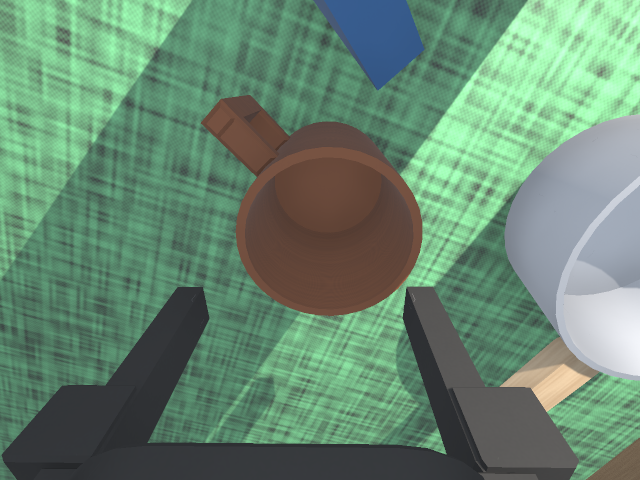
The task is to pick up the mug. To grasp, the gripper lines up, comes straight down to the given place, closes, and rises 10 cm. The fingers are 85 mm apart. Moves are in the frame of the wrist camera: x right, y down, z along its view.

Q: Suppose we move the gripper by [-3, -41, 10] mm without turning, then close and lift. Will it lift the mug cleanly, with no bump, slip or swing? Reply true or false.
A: false

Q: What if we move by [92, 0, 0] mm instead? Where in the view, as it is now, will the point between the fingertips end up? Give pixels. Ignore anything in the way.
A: [517, 300]

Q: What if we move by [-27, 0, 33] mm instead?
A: [257, 289]
